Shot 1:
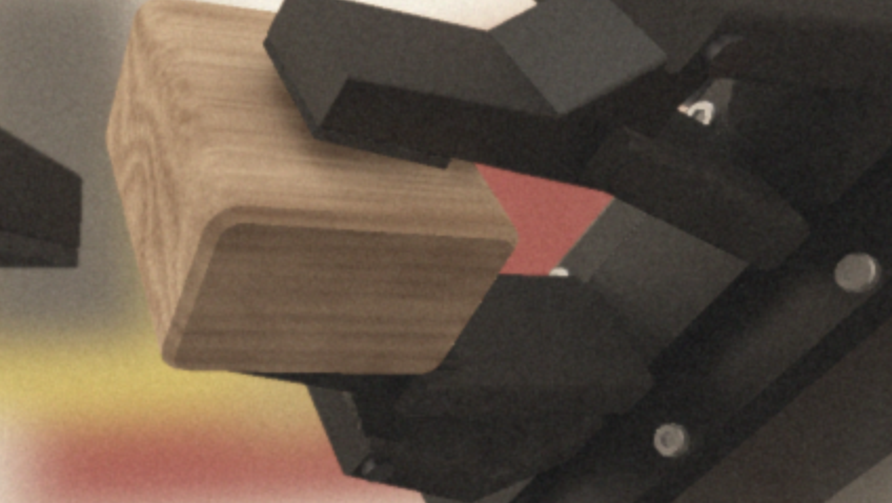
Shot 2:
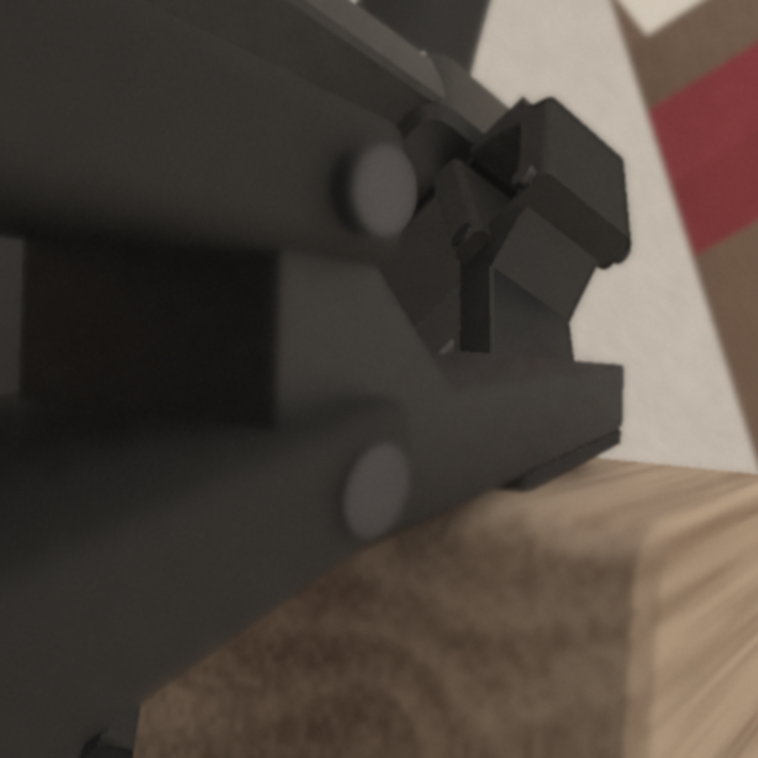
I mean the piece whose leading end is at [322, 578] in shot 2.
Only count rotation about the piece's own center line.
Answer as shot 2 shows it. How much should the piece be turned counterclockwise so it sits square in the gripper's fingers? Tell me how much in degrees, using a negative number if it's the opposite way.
9
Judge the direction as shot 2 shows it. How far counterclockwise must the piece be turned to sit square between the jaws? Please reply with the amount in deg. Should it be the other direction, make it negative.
9
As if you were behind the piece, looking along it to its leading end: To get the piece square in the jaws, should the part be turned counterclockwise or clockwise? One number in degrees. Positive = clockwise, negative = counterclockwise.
-9
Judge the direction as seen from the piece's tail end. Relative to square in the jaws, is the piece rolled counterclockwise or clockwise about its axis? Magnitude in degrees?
Clockwise, 9°
